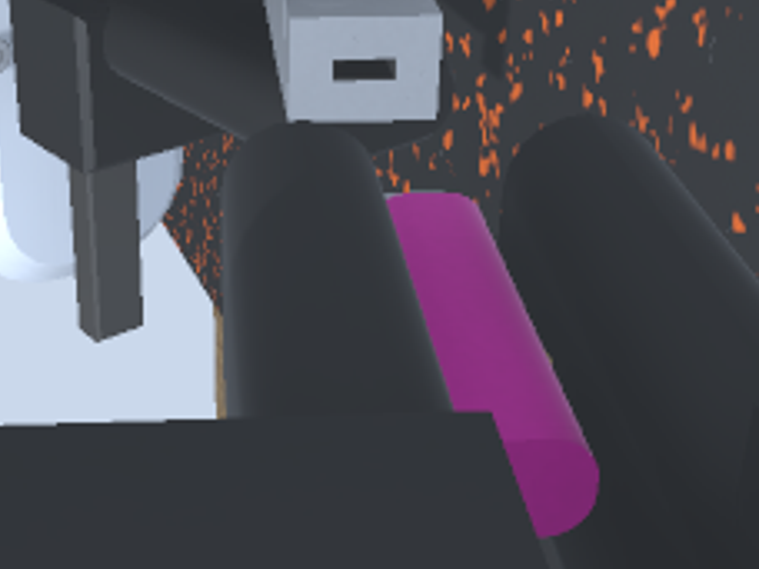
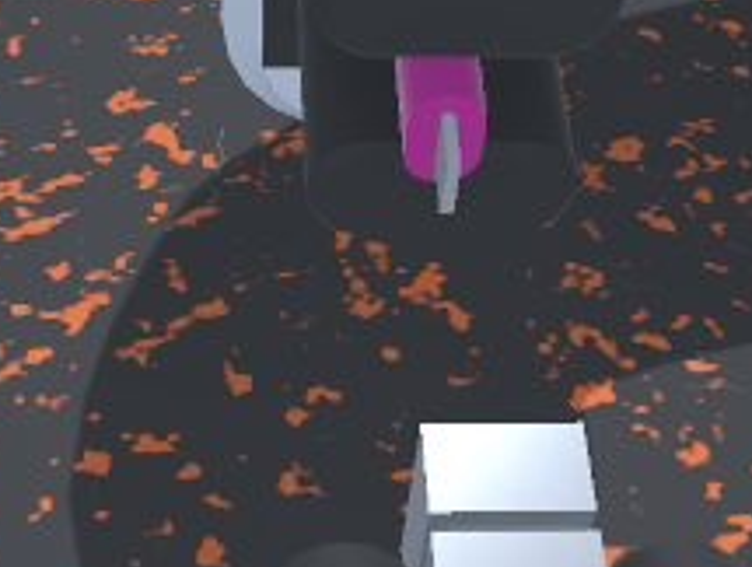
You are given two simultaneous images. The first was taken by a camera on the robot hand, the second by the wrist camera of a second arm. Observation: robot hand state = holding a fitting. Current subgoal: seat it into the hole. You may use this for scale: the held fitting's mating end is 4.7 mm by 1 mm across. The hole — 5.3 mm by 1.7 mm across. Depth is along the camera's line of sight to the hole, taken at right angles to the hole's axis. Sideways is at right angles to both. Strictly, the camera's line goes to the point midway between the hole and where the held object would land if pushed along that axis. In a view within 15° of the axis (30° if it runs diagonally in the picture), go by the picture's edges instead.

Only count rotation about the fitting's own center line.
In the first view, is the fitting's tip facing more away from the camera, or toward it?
Away
